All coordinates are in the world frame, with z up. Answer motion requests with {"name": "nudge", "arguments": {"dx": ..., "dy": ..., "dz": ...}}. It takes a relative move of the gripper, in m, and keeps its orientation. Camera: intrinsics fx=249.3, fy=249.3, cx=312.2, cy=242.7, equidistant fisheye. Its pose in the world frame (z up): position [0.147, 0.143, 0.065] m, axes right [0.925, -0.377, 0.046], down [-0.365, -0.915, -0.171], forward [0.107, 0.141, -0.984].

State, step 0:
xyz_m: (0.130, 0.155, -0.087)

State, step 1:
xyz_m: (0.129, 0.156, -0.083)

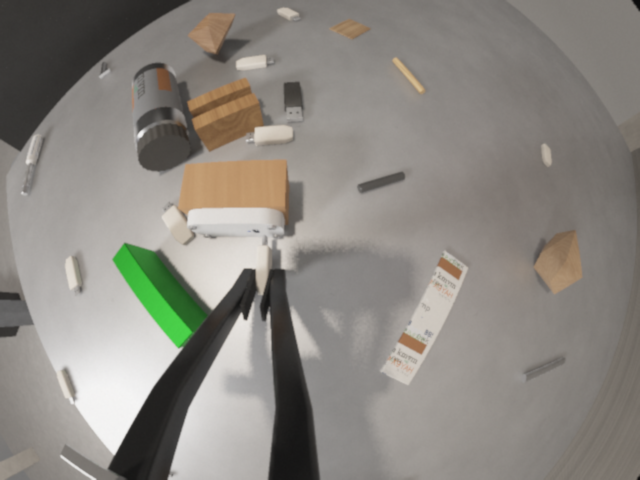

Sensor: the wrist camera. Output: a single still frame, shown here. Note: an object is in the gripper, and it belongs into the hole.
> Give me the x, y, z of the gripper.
(0.129, 0.156, -0.083)
